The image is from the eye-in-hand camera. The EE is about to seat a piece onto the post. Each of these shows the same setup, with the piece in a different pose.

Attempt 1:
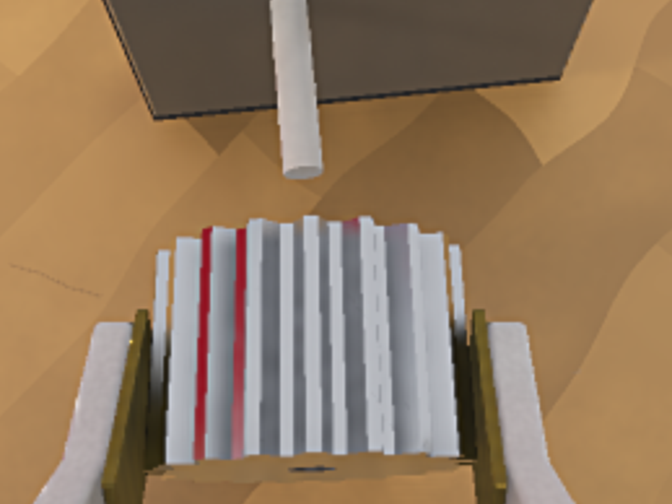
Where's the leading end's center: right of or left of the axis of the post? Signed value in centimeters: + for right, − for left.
-0.02

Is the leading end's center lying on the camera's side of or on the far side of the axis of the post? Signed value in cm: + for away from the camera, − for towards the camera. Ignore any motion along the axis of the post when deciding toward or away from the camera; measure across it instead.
-0.12

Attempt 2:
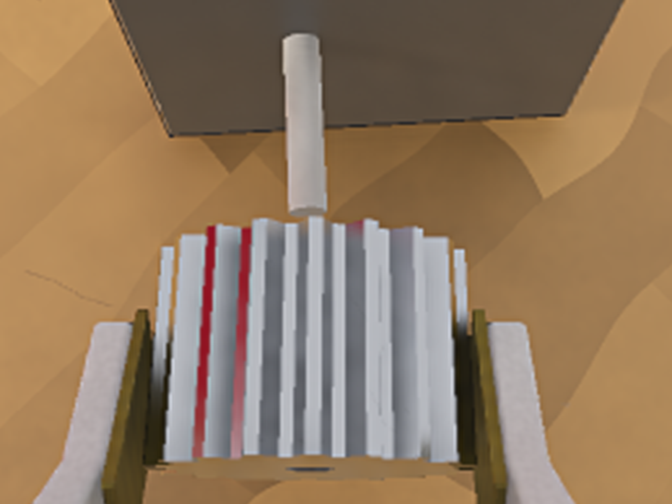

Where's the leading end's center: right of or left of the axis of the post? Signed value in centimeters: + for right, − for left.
0.05

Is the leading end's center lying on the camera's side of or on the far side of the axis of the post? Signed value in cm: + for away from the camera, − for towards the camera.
-0.95

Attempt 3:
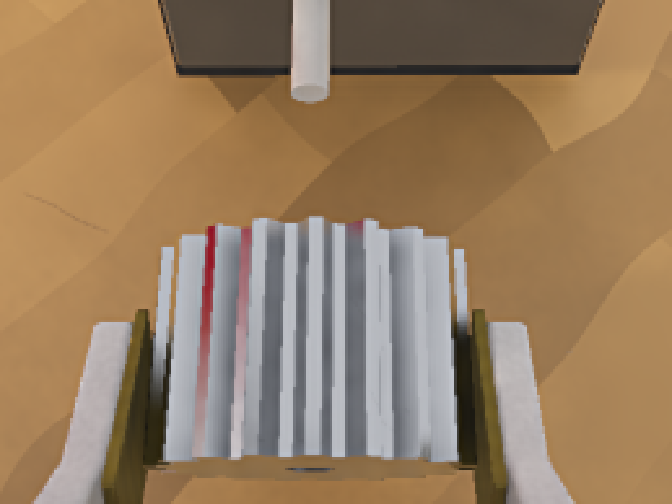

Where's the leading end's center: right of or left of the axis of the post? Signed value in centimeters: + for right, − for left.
0.09

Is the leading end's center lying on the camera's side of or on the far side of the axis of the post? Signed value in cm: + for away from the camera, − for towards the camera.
0.09
